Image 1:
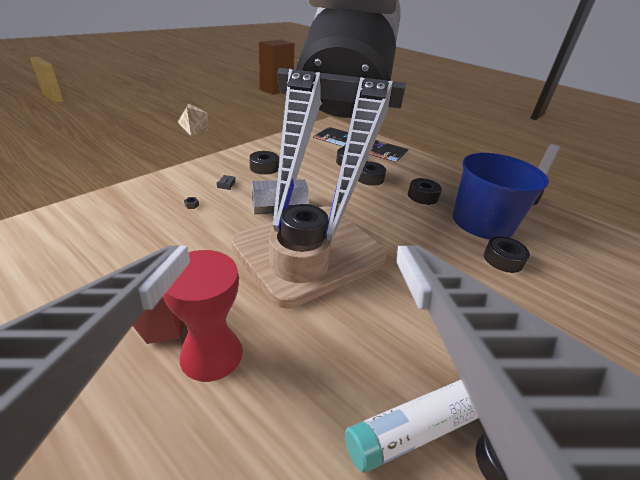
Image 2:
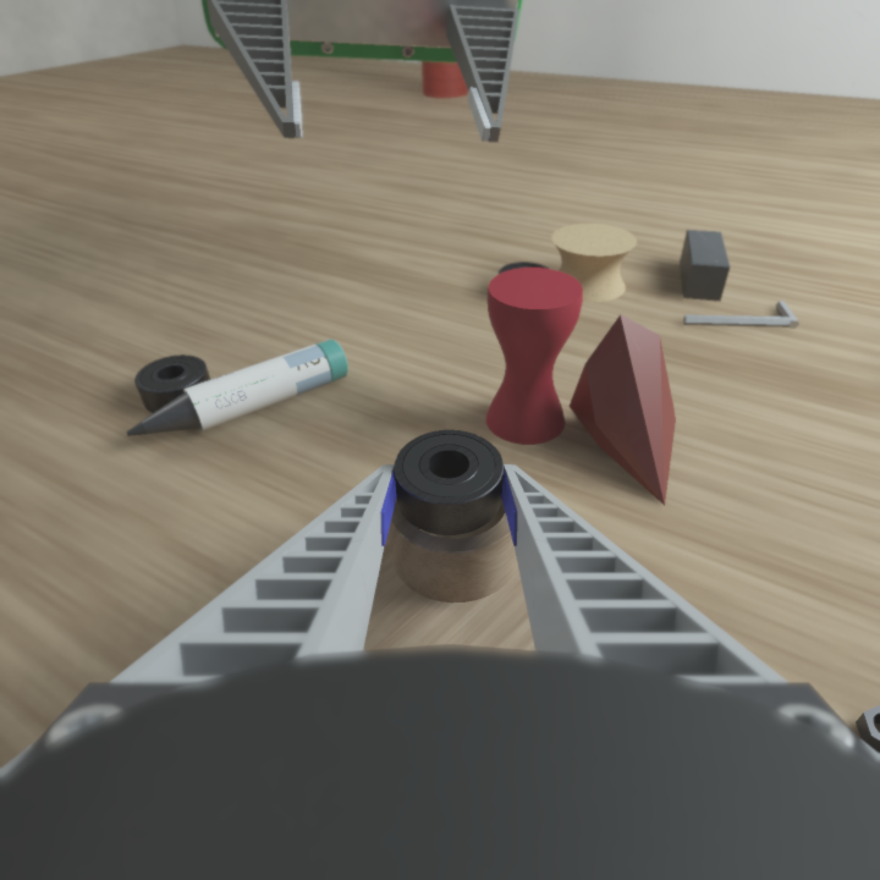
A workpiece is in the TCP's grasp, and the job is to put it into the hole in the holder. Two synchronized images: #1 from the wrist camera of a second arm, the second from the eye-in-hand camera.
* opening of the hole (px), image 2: (454, 498)

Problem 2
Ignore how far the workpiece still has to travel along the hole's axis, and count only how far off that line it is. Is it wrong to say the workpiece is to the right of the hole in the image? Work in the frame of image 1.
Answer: No
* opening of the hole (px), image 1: (300, 236)
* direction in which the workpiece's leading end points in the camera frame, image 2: [0.01, 0.76, 0.65]
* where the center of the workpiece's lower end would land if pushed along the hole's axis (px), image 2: (449, 502)
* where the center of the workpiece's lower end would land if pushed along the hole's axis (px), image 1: (303, 235)
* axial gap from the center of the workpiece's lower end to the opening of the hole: 2.9 mm
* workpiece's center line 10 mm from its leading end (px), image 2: (448, 467)

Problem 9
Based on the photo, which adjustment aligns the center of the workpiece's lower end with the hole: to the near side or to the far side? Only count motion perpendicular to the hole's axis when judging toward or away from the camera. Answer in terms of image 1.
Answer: near side
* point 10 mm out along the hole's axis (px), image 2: (454, 471)
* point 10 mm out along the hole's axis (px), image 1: (301, 223)
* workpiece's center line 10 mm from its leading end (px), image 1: (304, 218)
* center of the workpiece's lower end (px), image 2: (449, 495)
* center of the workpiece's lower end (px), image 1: (303, 232)
